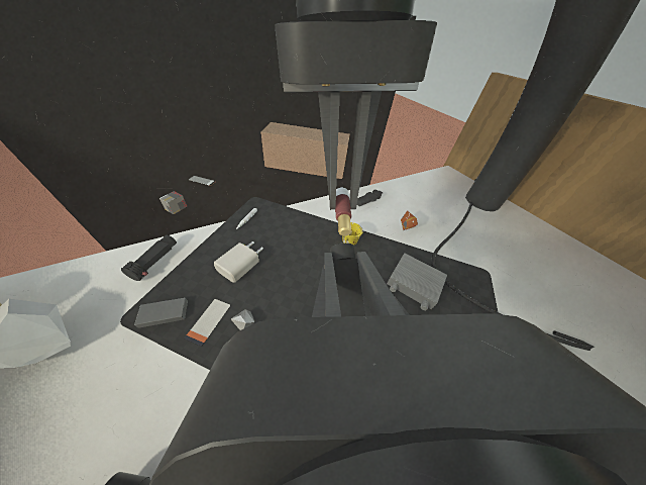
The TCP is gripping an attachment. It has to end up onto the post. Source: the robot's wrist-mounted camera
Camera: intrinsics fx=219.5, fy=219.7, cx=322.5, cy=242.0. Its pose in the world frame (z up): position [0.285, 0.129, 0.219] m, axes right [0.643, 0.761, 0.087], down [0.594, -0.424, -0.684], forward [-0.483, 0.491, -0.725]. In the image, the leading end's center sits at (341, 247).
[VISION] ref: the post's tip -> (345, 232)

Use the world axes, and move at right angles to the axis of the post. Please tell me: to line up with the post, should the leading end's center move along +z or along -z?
-z
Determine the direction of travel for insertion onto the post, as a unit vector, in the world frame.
[-0.78, 0.62, 0.11]
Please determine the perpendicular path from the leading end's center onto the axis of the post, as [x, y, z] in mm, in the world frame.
[3.5, 7.3, -17.1]
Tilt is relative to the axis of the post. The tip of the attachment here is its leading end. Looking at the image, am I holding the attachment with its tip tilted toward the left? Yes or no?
Yes
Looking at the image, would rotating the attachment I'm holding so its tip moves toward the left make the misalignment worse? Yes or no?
Yes
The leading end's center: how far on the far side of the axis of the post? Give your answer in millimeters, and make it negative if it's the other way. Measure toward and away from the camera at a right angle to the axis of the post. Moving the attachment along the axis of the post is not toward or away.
-18.5
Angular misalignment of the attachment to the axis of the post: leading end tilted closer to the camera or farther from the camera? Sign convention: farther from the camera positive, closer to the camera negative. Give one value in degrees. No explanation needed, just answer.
-15
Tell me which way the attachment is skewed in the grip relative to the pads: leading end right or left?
Left
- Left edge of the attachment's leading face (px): (330, 249)
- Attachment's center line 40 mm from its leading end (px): (349, 302)
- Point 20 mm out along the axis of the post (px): (347, 251)
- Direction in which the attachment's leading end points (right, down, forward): [-0.10, -0.92, 0.39]
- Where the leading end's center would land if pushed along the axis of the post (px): (339, 219)
